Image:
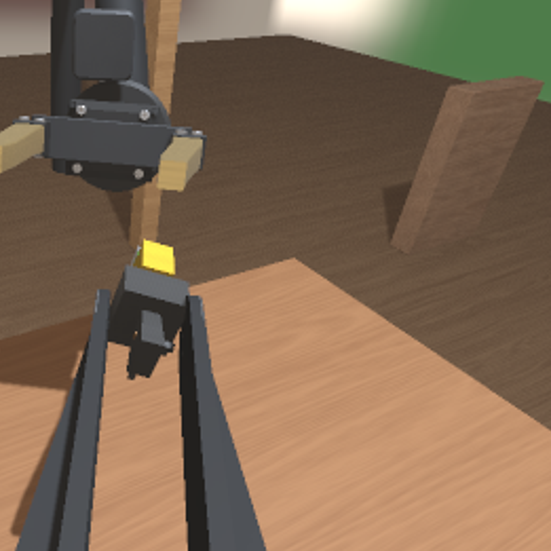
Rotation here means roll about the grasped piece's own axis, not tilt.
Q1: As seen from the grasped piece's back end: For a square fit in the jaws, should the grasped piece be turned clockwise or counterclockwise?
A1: counterclockwise
